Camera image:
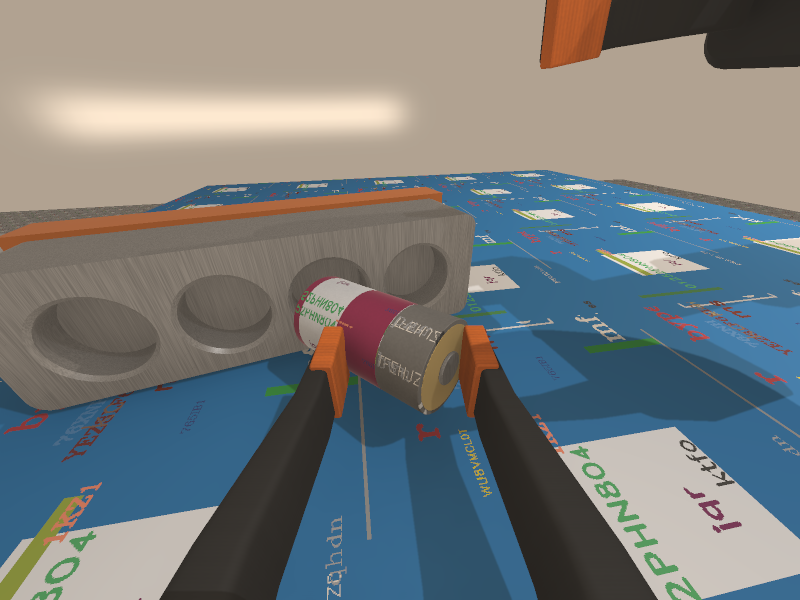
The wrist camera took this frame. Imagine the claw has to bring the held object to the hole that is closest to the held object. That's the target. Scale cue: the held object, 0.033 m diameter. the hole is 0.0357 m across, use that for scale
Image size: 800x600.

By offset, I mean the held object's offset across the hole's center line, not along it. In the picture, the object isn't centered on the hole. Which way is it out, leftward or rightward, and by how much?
Leftward, 5.0 mm
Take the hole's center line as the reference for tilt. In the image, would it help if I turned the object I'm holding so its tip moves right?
Yes
